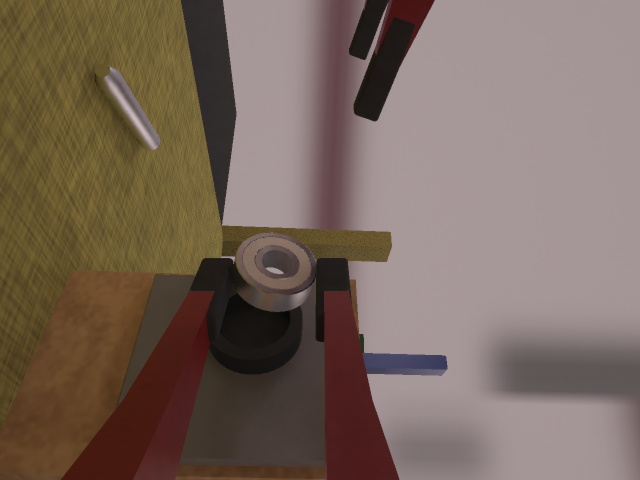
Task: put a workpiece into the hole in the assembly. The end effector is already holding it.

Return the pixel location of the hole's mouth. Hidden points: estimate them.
(254, 317)

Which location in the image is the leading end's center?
(272, 279)

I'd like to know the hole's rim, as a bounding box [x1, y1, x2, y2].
[217, 289, 290, 348]

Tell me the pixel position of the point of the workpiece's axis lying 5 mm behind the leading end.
(275, 268)

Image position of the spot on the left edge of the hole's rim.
(217, 319)

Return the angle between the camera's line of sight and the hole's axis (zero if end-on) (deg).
36 degrees

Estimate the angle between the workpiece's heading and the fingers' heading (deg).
72 degrees

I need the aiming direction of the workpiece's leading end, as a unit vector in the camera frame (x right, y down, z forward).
[-0.25, 0.69, 0.68]

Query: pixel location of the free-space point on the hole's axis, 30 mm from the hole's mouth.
(250, 256)

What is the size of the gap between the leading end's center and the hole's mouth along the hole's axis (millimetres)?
23.7 mm

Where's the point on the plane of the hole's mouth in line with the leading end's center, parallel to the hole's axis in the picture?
(273, 325)

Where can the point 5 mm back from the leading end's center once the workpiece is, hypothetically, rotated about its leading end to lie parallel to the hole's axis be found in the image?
(272, 267)

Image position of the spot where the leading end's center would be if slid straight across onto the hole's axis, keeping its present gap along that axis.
(251, 270)

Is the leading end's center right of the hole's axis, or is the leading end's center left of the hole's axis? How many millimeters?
right, 6.2 mm

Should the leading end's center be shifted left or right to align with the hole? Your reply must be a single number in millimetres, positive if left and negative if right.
+6.2

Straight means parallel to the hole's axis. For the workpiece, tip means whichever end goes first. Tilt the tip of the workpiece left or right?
Right

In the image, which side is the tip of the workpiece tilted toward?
Left

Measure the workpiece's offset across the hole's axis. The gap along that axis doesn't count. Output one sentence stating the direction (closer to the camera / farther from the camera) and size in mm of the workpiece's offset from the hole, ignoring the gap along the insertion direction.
The workpiece is 3.7 mm closer to the camera.

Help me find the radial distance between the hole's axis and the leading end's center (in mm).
7.2 mm
